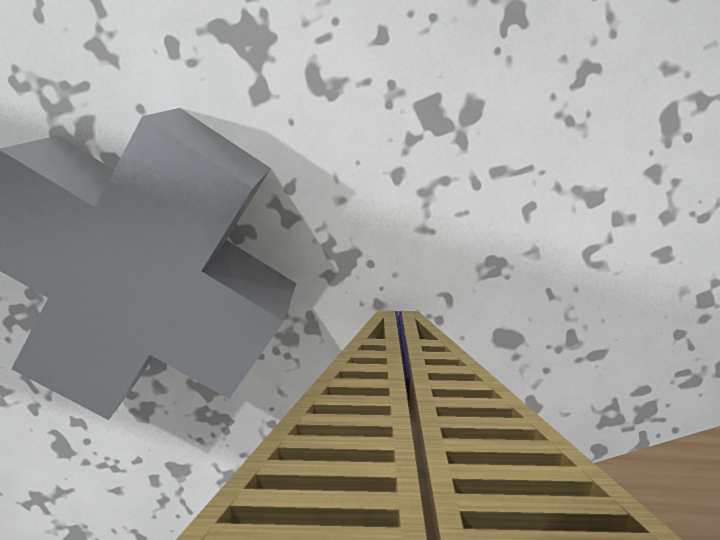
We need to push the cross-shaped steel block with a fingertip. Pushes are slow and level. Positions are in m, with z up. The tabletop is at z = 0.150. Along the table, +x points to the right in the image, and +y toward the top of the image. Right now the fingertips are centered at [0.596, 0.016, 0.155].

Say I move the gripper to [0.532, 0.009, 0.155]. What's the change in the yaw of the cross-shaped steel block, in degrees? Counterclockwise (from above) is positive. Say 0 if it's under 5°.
-34

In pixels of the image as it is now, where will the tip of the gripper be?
[183, 346]

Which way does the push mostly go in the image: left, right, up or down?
left

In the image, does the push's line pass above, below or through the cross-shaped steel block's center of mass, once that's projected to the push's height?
Below it
